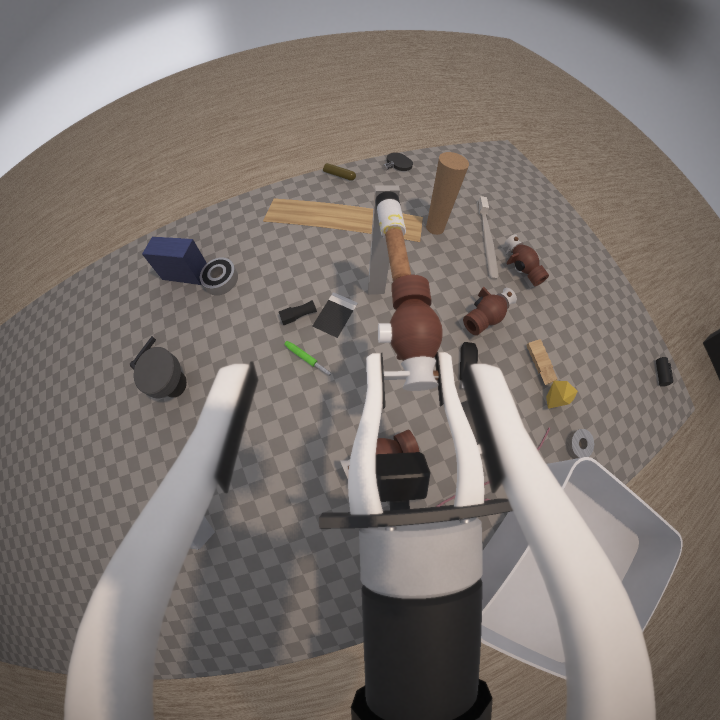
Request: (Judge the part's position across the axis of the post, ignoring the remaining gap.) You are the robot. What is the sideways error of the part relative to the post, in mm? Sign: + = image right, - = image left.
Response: +4.0 mm
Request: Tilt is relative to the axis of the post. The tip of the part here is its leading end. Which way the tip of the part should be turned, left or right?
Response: It should be turned to the left.
